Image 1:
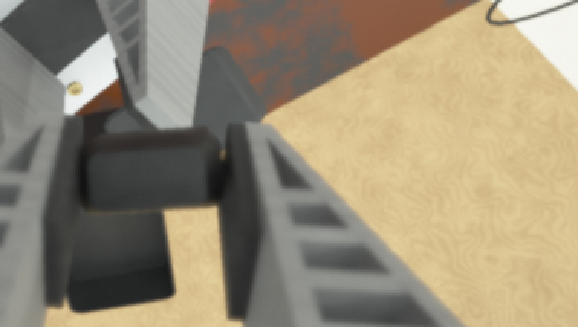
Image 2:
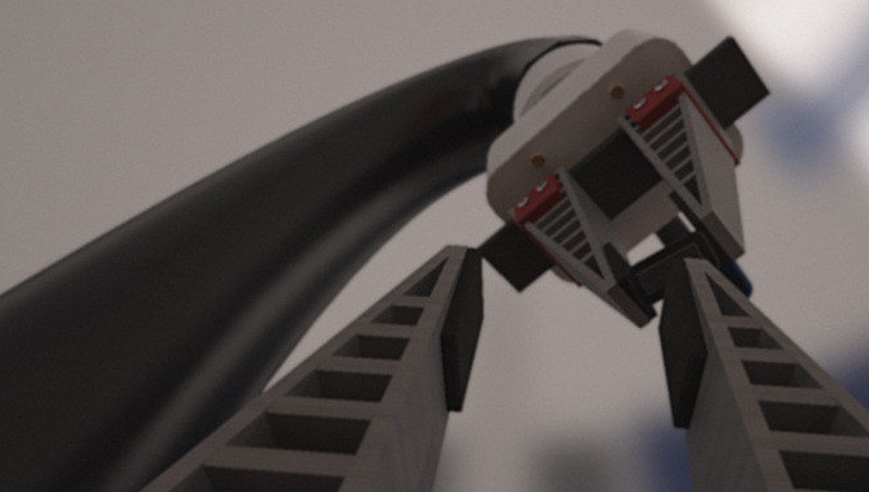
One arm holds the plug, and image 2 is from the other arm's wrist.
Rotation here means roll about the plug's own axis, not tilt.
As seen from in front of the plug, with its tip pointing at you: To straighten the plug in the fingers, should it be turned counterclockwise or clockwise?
counterclockwise

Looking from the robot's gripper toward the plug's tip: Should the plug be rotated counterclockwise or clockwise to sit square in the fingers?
clockwise

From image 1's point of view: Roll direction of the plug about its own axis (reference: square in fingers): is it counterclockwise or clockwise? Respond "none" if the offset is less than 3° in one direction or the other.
counterclockwise
